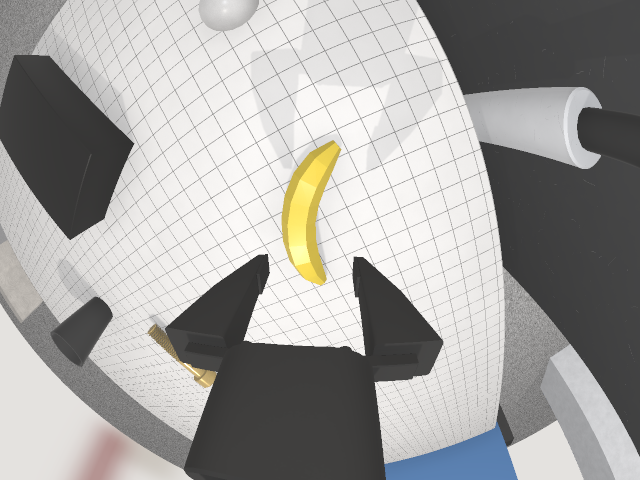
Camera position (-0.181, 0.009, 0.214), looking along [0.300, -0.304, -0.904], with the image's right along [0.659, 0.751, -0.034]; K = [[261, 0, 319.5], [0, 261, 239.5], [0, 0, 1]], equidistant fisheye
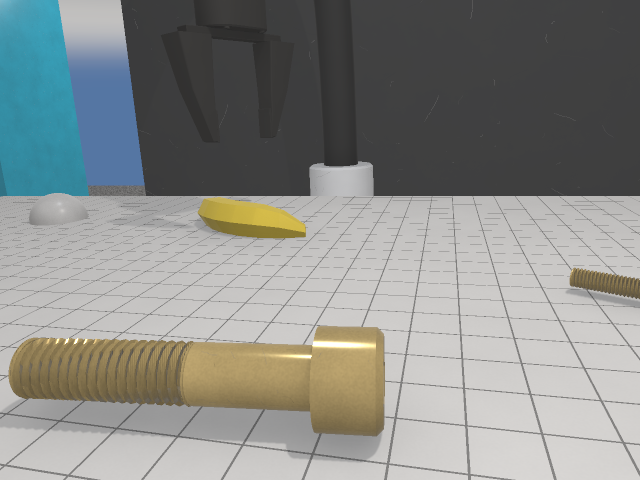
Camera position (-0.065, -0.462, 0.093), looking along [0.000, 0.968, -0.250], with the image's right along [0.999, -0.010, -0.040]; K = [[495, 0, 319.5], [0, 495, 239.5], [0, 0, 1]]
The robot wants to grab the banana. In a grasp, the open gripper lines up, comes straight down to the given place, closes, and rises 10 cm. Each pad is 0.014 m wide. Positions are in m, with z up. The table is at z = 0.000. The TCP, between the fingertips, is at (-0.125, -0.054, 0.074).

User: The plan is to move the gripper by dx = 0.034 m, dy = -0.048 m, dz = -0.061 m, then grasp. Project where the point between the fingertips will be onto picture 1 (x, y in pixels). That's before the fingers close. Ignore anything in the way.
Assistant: (301, 284)

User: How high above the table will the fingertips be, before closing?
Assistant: 0.013 m

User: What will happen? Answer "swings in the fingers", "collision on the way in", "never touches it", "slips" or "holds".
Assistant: slips

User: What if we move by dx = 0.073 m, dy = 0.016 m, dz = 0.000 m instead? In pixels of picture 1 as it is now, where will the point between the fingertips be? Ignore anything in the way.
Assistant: (394, 317)

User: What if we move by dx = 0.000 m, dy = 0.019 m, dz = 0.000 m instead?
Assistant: (333, 247)

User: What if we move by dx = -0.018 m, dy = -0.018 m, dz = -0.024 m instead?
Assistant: (277, 244)

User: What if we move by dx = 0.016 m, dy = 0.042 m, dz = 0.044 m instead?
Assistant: (395, 284)

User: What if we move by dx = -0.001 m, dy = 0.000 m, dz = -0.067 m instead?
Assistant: (315, 224)

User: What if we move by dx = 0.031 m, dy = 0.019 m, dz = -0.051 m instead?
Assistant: (357, 245)

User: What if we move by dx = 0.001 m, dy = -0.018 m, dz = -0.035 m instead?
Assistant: (297, 255)

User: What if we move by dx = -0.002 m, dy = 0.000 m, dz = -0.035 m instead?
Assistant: (311, 238)
